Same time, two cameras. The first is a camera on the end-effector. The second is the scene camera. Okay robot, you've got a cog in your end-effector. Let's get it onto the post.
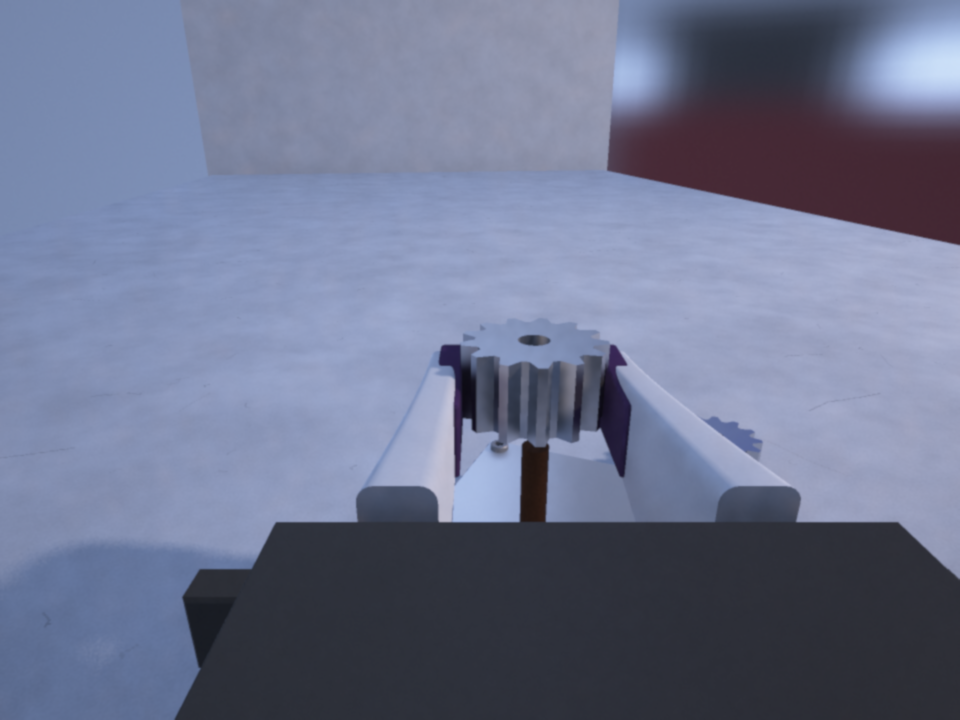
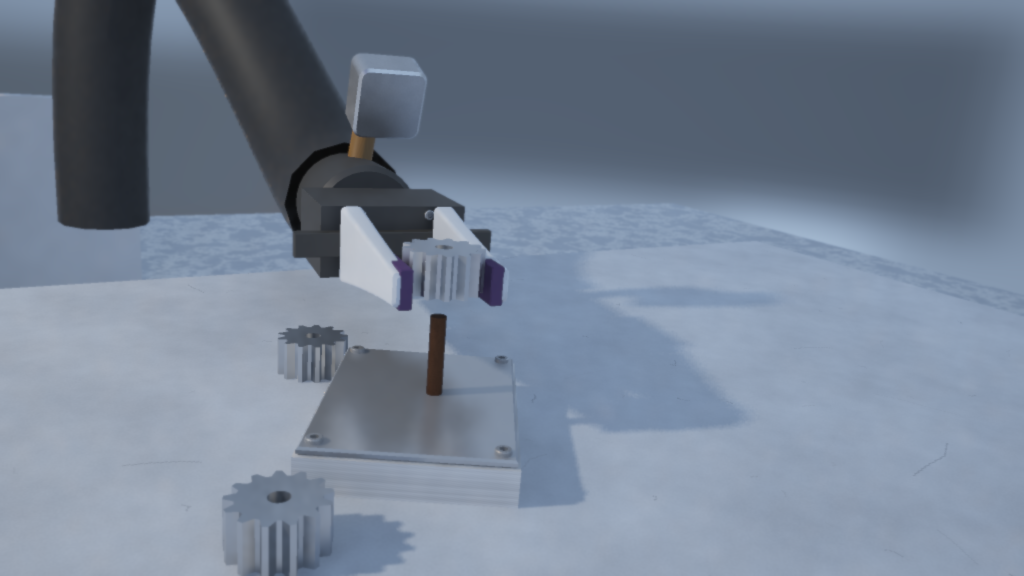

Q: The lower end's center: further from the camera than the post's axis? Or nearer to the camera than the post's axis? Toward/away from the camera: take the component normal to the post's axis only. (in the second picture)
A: Further
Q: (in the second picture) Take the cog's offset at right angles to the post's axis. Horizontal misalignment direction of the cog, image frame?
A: right
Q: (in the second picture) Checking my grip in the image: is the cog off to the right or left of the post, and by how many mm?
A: Right, 0.6 mm
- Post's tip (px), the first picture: [535, 445]
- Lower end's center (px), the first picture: [531, 411]
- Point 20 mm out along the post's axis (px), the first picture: [538, 371]
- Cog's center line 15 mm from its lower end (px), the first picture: [533, 353]
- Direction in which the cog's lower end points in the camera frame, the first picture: [0.00, 0.93, 0.37]
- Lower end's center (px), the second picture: [441, 290]
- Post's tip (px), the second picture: [438, 315]
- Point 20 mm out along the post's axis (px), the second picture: [441, 269]
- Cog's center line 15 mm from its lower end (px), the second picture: [443, 254]
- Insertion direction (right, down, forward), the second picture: [-0.08, 0.96, 0.26]
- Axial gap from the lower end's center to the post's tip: 10.5 mm
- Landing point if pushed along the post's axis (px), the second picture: [440, 314]
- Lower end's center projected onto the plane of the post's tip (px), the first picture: [530, 450]
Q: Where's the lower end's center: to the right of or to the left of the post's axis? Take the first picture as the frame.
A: Left
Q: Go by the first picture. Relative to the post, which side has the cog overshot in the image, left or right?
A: Left
